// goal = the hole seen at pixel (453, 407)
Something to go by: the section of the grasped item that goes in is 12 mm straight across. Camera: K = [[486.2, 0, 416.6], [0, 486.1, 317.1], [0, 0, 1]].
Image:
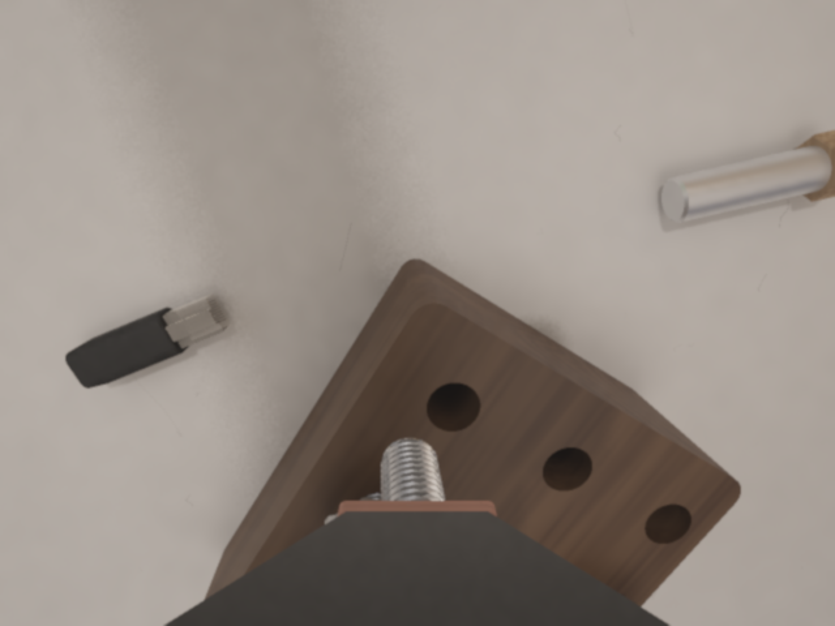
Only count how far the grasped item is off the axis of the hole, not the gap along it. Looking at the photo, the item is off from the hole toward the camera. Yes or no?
No

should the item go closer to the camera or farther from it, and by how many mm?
closer to the camera, 3.2 mm

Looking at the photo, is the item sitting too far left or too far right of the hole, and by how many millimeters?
Too far left, 12.2 mm

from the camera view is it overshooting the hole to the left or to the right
to the left
